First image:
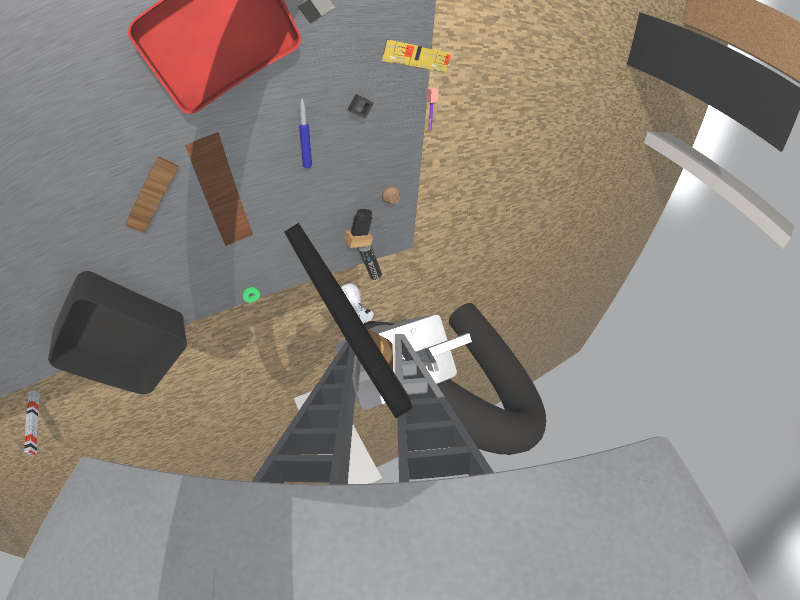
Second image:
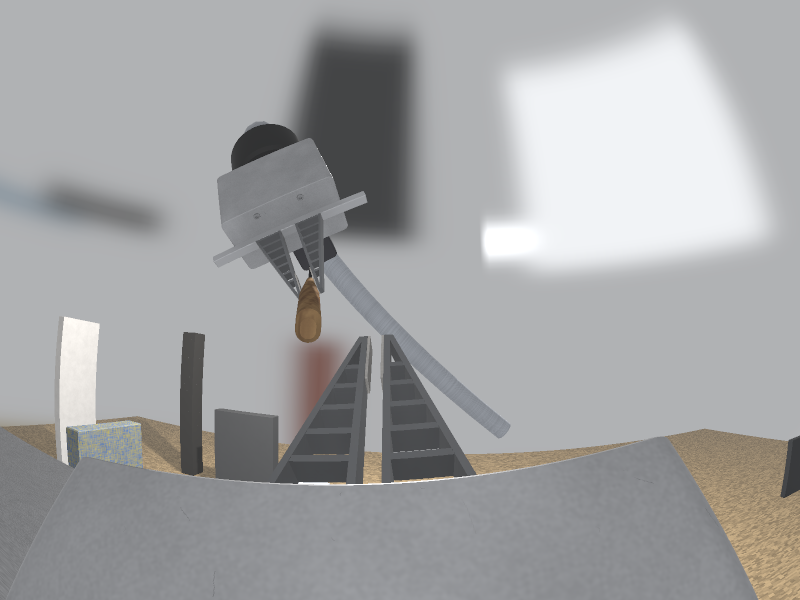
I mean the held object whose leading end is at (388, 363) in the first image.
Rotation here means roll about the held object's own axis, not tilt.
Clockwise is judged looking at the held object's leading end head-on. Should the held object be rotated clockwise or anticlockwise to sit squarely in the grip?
Anticlockwise
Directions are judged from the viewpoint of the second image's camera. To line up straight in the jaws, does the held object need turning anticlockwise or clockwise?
Anticlockwise
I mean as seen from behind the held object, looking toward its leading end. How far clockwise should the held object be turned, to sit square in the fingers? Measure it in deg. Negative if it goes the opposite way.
+28
